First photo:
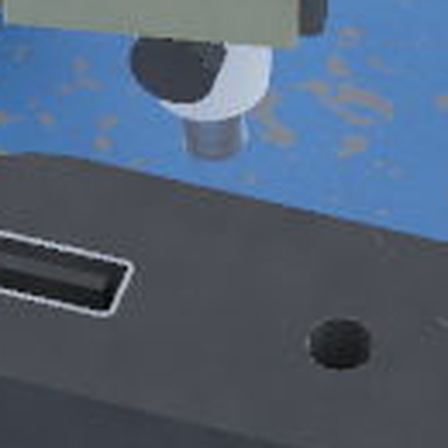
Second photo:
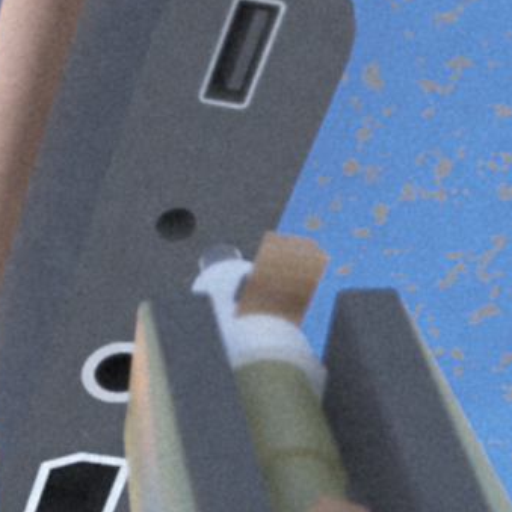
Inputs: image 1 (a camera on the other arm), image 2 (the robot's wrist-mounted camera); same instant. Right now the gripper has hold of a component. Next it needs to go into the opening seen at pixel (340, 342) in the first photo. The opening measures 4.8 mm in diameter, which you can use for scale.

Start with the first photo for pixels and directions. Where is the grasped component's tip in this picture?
(214, 140)
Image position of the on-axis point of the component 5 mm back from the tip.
(210, 86)
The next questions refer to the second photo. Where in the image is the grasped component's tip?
(220, 260)
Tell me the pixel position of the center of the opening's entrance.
(176, 225)
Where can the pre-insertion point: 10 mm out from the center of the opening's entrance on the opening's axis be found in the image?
(189, 276)
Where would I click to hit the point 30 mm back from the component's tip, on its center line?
(278, 449)
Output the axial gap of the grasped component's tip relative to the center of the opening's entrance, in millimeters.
19 mm
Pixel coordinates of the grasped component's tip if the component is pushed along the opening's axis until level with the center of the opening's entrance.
(190, 160)
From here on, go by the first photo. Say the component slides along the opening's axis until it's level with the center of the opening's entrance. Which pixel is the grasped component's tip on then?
(216, 326)
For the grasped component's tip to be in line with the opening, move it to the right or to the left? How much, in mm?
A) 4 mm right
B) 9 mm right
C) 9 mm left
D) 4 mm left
B
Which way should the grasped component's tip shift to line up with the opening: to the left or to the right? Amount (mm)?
Right, 9 mm
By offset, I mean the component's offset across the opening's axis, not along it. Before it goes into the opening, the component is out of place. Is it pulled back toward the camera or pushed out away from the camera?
Pushed out
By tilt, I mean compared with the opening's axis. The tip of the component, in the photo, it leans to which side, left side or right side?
right
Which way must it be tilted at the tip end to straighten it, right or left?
left
